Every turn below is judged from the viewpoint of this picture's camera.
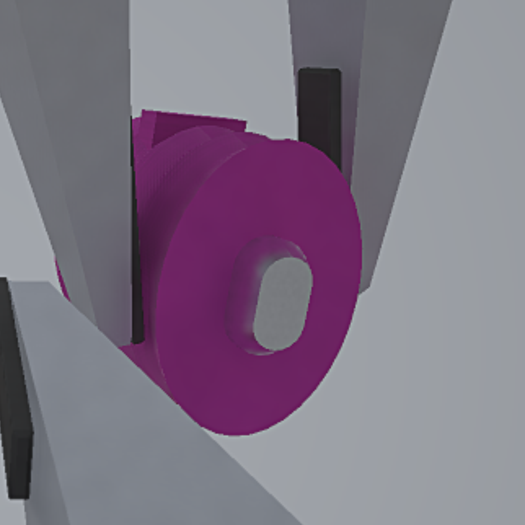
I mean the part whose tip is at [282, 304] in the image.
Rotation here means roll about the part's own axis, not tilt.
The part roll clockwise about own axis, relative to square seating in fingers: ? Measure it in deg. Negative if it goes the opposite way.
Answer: 13

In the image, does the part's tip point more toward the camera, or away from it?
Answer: Toward
